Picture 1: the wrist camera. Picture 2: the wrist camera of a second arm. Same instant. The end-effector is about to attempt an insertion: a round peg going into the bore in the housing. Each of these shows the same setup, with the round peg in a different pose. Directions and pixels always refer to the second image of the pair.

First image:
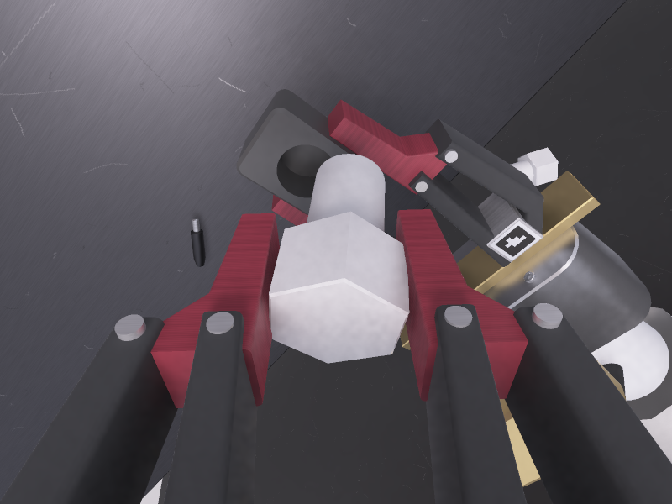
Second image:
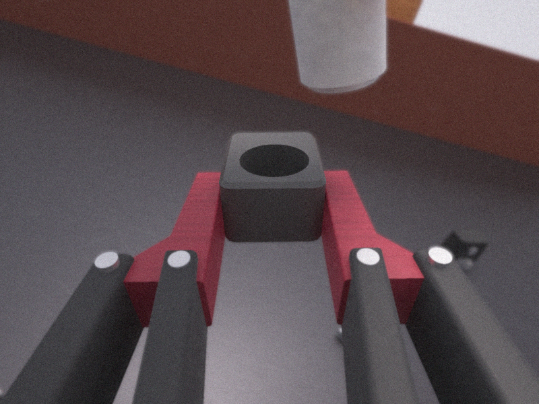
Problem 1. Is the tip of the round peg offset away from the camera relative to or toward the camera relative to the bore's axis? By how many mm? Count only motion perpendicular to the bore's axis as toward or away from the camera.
3.6 mm toward
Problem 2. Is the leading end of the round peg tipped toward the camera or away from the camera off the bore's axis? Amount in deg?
2° away
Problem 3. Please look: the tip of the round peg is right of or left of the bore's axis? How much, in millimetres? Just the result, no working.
17.2 mm right
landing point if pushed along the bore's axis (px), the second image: (333, 167)
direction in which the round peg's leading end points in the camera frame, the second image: [0.19, 0.80, 0.57]

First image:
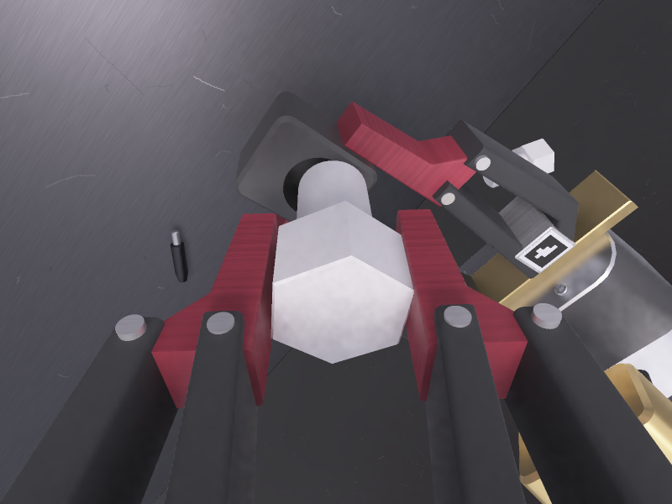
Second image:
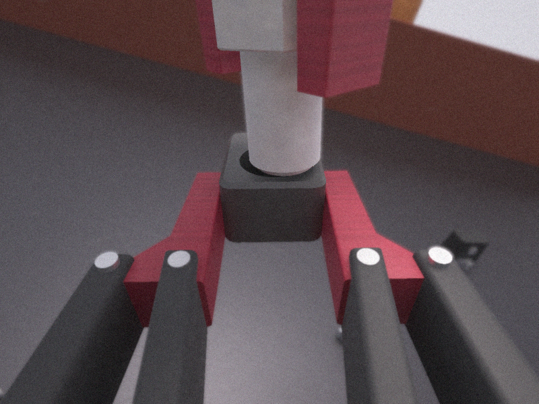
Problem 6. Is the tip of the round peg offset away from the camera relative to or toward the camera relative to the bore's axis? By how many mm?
3.1 mm toward
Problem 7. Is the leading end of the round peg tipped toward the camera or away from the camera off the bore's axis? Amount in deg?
2° toward
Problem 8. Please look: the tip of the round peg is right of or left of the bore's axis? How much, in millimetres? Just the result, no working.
3.0 mm right
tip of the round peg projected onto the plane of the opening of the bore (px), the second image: (284, 164)
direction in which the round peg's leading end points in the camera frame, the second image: [0.04, 0.84, 0.54]
